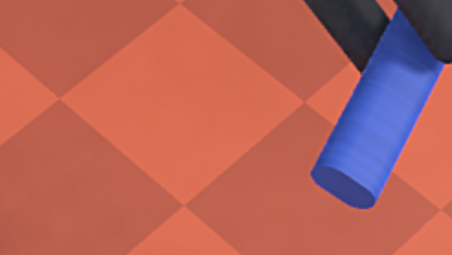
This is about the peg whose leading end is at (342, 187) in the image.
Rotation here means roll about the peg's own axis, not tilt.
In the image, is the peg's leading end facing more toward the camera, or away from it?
toward
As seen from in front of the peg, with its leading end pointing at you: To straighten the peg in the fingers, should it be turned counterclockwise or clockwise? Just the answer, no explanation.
clockwise
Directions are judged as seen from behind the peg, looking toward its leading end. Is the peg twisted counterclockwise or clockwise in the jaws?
clockwise
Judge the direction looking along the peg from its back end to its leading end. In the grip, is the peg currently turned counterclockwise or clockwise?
clockwise
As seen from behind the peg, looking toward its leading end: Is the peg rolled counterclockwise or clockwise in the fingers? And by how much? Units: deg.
clockwise, 24°
